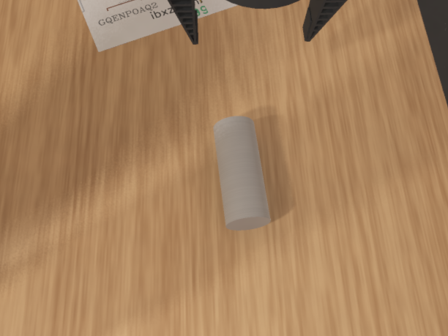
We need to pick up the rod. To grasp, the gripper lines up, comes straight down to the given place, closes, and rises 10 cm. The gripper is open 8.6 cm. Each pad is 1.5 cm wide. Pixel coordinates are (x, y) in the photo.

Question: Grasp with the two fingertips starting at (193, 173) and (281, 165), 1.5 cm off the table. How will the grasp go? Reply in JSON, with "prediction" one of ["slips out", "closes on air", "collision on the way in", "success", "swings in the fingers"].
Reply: {"prediction": "success"}
